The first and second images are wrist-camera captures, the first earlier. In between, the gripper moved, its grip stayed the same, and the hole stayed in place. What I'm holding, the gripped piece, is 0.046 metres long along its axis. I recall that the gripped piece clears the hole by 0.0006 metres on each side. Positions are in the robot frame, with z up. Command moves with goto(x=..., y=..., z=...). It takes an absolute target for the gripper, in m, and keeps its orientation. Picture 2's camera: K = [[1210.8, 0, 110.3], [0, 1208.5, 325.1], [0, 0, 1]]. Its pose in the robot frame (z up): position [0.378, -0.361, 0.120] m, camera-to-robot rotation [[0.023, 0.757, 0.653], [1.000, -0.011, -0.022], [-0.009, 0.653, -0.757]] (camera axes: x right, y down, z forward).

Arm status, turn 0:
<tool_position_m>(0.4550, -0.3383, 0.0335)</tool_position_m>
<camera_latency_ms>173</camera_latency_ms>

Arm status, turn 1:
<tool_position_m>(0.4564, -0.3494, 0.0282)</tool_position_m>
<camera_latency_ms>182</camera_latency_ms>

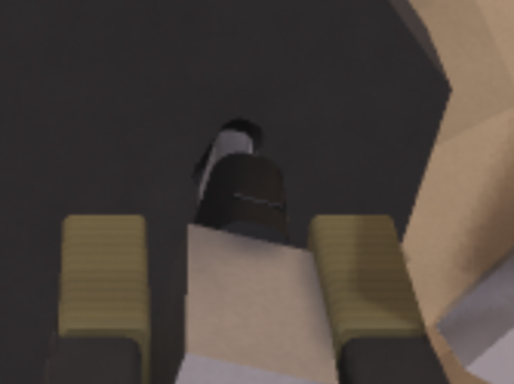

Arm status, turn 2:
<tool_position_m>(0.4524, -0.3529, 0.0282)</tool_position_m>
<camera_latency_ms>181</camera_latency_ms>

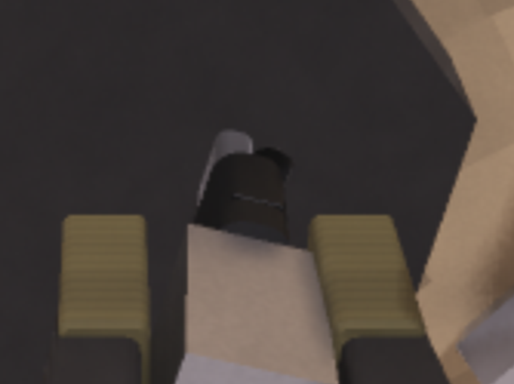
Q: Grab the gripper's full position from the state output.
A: (0.4524, -0.3529, 0.0282)
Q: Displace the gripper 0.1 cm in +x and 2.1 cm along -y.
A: goto(x=0.4534, y=-0.3739, z=0.0282)
